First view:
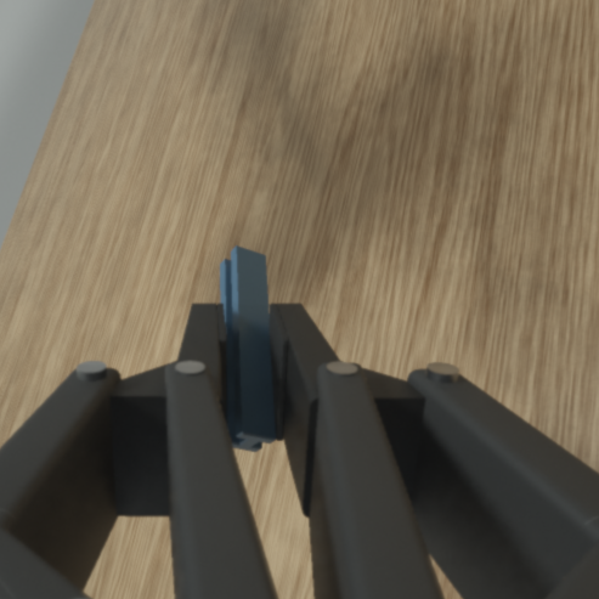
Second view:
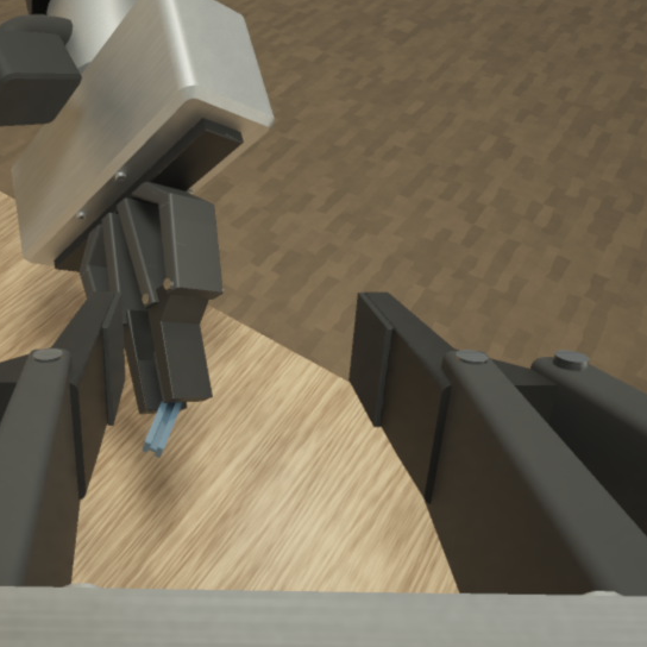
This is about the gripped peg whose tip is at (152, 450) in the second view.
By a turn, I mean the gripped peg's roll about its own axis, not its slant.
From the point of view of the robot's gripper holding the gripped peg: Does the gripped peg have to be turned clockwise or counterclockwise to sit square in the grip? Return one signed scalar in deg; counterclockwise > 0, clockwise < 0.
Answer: +27.1
